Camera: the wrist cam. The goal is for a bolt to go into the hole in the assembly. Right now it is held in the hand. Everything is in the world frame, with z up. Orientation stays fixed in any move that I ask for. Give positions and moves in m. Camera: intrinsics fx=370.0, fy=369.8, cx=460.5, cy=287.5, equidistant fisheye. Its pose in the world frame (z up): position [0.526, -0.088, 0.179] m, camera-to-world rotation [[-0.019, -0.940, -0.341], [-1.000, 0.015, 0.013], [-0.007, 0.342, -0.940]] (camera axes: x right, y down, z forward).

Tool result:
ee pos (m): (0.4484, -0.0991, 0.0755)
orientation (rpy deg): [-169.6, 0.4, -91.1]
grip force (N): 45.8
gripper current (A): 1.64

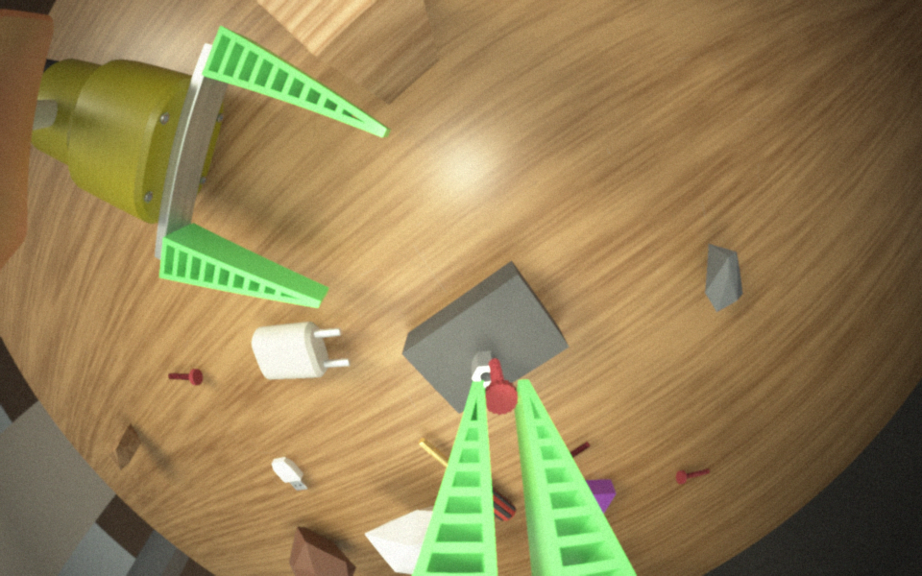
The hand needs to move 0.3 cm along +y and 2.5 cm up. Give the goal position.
(0.4484, -0.0961, 0.1005)
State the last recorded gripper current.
1.64 A
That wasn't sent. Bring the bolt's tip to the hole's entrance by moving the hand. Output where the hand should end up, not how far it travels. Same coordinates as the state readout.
(0.4341, -0.0965, 0.0639)
